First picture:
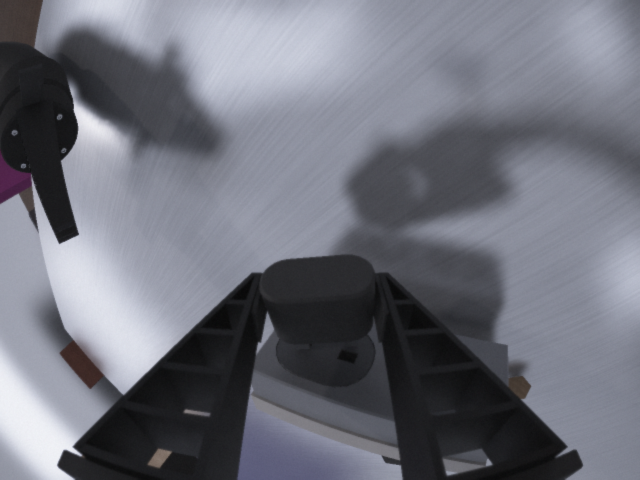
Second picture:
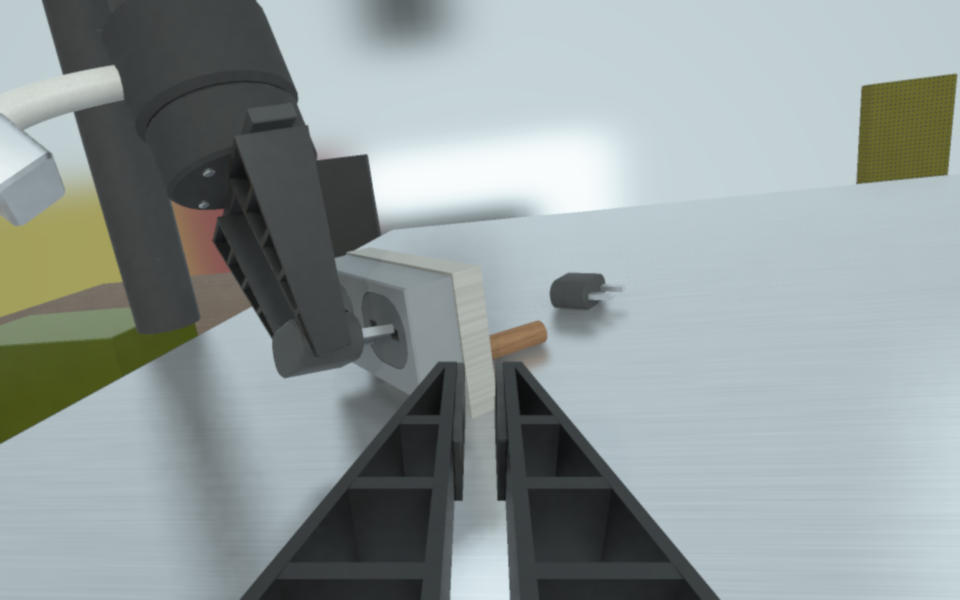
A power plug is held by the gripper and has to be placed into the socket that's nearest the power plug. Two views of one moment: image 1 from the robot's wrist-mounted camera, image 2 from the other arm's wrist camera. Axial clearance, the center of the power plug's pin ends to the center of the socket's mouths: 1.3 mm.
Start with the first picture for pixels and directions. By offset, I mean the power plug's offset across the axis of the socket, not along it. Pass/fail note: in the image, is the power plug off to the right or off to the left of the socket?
Off to the right
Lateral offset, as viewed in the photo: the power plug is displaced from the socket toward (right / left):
Right
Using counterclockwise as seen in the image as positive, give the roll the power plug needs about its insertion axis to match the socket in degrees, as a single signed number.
-24
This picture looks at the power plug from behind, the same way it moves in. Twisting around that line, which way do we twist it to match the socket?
Clockwise.
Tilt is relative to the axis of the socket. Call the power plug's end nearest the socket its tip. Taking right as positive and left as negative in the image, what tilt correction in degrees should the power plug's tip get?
-4°
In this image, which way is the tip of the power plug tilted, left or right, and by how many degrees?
Right, 4 degrees
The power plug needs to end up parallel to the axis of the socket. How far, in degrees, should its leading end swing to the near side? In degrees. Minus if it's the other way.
7
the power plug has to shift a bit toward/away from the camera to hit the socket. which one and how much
toward, 2 mm
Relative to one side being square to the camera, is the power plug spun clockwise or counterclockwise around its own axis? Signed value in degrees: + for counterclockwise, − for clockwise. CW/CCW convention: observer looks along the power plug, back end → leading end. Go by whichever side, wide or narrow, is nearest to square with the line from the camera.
-6
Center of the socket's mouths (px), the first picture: (325, 349)
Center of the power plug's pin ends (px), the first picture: (327, 344)
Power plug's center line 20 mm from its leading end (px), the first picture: (323, 319)
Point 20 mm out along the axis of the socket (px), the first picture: (324, 320)
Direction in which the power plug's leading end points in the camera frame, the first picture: [0.10, 0.77, 0.63]
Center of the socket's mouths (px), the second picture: (383, 330)
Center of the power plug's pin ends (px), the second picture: (381, 334)
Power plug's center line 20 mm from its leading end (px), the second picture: (342, 341)
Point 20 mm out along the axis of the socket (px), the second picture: (345, 342)
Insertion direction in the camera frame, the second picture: [0.80, -0.25, 0.55]
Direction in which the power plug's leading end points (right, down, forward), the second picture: [0.80, -0.11, 0.59]
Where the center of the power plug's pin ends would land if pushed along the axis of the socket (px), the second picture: (384, 333)
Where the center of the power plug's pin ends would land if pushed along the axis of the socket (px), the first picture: (327, 346)
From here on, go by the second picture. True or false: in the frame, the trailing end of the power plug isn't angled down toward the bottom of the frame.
True
